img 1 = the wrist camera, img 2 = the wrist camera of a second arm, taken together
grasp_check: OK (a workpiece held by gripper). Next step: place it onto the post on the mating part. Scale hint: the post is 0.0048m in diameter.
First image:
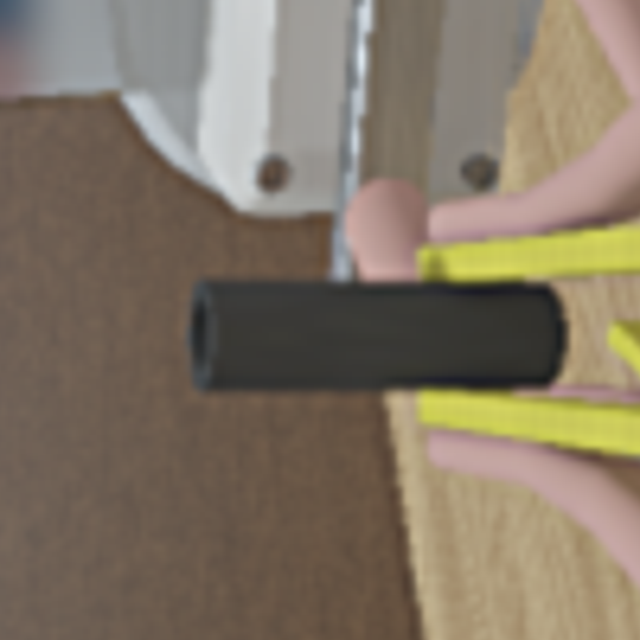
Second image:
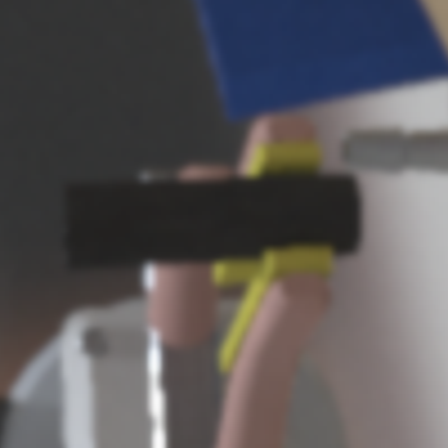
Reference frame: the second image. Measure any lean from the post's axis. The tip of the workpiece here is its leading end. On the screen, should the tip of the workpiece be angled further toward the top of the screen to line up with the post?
No
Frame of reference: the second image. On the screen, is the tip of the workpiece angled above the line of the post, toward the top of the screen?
Yes
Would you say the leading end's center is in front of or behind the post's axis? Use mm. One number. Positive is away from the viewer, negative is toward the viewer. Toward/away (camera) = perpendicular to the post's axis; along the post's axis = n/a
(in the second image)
-7.2
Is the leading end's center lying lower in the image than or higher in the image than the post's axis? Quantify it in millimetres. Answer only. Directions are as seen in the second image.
Lower, 5.9 mm
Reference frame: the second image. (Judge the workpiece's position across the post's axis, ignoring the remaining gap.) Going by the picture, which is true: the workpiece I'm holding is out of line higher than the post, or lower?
lower
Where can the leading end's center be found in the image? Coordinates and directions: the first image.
(548, 336)
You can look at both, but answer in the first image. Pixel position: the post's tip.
(586, 453)
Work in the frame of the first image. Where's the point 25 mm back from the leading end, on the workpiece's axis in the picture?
(201, 335)
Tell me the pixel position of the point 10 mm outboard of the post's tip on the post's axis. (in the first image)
(448, 463)
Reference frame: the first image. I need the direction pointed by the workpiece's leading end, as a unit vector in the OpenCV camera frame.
[0.95, 0.01, 0.32]
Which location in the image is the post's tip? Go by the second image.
(344, 150)
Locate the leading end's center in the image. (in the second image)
(355, 213)
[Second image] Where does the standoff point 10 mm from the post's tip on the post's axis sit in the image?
(239, 149)
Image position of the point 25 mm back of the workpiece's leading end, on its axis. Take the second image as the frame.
(66, 226)
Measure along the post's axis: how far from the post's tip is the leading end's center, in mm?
0.3 mm
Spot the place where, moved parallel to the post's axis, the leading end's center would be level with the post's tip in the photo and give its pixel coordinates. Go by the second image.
(358, 213)
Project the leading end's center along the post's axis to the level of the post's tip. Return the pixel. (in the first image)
(553, 335)
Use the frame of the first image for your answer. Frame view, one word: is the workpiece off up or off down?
up
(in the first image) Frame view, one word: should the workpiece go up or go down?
down
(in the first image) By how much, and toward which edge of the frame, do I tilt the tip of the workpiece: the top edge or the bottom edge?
2.6° toward the top edge
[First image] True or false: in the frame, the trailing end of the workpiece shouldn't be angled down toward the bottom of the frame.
False
